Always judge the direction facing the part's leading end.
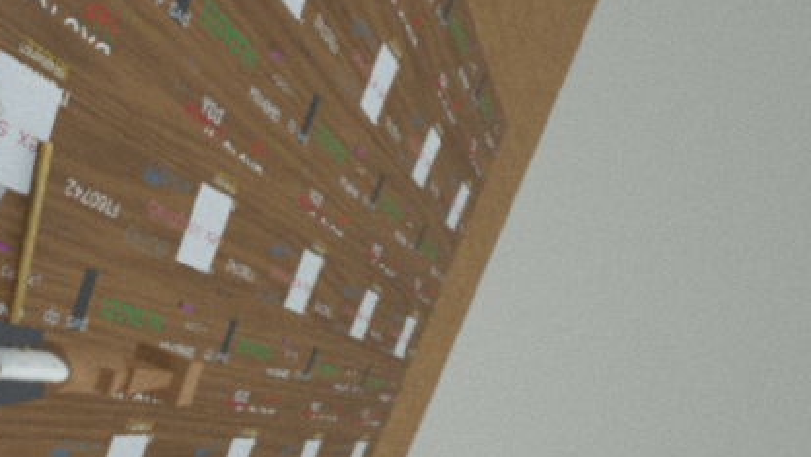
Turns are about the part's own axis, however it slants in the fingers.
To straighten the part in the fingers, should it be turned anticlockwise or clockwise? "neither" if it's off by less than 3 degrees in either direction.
Clockwise
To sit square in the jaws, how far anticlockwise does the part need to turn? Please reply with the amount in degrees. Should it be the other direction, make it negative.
-20
